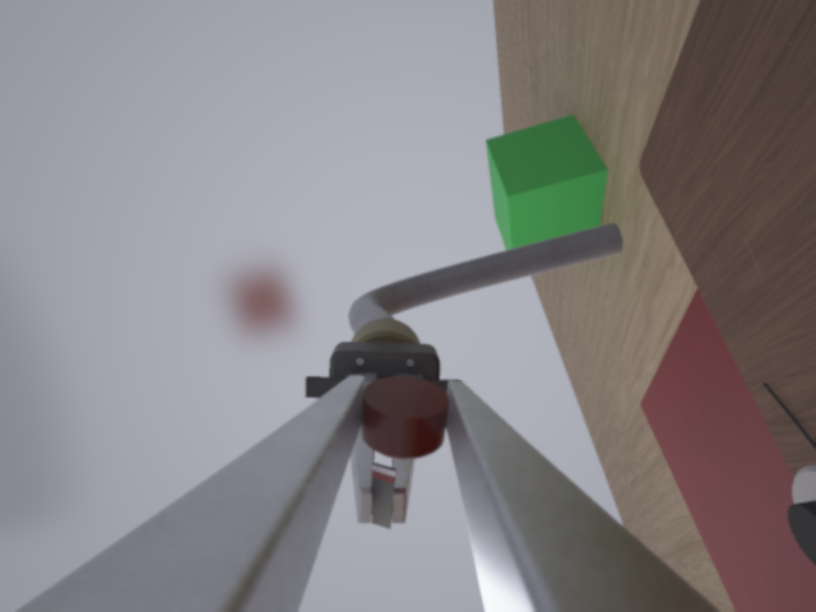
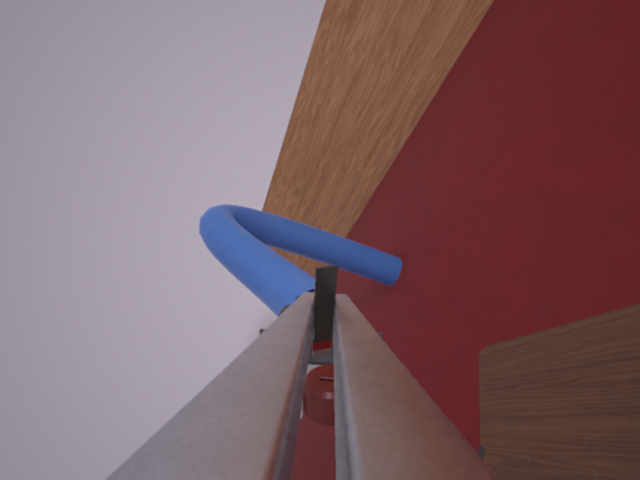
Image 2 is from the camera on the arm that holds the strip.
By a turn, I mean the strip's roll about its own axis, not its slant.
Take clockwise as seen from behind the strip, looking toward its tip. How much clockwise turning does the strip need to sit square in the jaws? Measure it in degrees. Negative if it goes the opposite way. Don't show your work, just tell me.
16.6
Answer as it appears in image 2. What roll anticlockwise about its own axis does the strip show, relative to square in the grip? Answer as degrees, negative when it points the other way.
16.6
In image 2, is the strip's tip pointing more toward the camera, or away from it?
away
